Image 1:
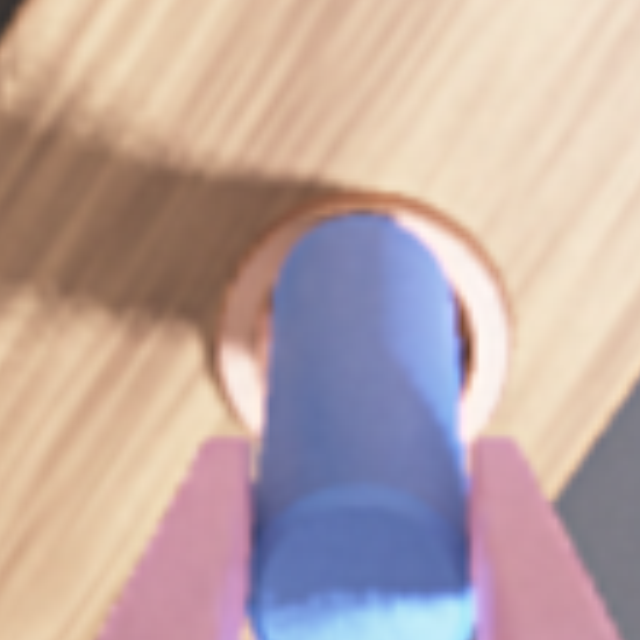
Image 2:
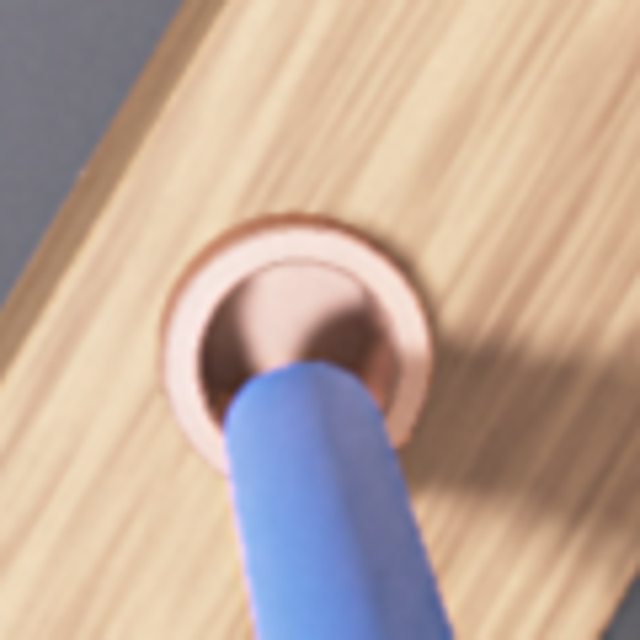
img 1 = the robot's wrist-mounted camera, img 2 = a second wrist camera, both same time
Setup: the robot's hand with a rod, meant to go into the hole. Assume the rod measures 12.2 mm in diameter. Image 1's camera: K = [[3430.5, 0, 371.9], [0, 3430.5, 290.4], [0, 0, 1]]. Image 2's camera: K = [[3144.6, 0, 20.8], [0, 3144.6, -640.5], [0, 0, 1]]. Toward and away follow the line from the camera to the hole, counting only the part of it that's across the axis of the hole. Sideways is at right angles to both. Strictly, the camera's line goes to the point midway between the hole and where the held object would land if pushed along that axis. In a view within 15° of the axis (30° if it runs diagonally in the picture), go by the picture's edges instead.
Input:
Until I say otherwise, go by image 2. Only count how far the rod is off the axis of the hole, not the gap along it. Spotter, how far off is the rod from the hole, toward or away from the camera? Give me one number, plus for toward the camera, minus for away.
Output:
-4.2 mm
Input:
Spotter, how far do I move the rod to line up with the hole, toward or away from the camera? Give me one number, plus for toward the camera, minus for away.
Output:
+4.2 mm
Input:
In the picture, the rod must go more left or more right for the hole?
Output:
More right
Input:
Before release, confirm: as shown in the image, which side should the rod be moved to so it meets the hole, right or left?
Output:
Right
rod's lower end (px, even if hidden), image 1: (362, 297)
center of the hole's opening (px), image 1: (363, 348)
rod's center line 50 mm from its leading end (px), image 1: (360, 537)
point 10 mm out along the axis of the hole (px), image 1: (353, 390)
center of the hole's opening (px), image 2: (298, 363)
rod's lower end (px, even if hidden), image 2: (304, 439)
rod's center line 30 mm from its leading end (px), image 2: (345, 598)
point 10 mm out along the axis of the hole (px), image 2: (319, 407)
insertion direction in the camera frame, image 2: [-0.06, 0.00, 1.00]
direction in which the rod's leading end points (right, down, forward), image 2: [0.00, -0.01, 1.00]
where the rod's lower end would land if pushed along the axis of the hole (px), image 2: (298, 424)
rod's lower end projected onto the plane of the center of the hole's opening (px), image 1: (366, 285)
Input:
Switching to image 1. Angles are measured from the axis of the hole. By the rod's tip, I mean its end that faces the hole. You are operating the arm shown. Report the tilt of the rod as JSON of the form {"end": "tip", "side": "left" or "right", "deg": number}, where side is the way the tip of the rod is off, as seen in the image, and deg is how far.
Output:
{"end": "tip", "side": "left", "deg": 4}
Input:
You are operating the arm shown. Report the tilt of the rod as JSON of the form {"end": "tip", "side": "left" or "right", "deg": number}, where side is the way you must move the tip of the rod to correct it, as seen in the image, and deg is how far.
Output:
{"end": "tip", "side": "right", "deg": 4}
